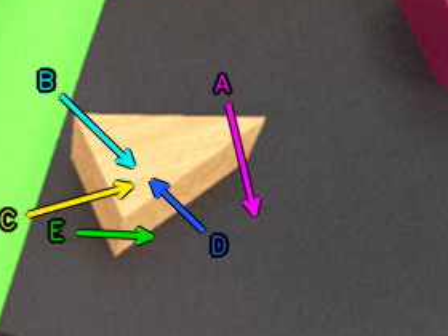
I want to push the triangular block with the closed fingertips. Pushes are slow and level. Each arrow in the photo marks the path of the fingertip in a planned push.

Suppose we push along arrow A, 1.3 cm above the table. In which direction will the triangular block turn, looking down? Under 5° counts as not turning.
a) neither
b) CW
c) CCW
b
